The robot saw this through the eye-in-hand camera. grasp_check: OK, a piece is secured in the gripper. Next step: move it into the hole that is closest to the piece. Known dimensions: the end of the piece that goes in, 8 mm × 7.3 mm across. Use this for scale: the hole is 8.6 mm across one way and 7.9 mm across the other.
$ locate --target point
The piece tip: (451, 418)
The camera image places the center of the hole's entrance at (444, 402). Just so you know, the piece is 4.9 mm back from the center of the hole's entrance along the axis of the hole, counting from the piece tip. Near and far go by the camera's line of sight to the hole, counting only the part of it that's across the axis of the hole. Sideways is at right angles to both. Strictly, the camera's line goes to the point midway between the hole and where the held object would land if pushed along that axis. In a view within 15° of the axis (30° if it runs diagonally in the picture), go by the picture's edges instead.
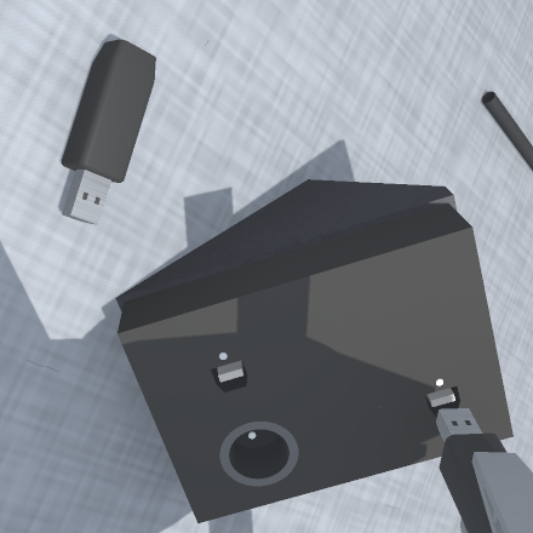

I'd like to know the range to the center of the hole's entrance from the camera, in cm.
21.1 cm
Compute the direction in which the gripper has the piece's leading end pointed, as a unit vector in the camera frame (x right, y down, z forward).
[-0.08, -0.49, 0.87]
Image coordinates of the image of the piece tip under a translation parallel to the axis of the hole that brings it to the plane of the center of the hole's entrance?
(445, 408)
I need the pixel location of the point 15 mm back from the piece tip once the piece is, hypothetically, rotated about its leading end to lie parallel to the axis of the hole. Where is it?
(470, 454)
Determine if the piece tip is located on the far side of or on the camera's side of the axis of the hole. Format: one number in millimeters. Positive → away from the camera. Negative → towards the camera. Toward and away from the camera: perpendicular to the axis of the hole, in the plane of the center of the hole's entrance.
+1.9
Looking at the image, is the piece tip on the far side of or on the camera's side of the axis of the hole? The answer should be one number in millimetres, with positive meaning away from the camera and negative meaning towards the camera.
+1.9
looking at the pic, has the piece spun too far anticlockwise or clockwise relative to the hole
clockwise
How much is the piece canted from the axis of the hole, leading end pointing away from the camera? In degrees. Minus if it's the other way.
-7.3
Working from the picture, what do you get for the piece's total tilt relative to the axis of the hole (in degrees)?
7.4°
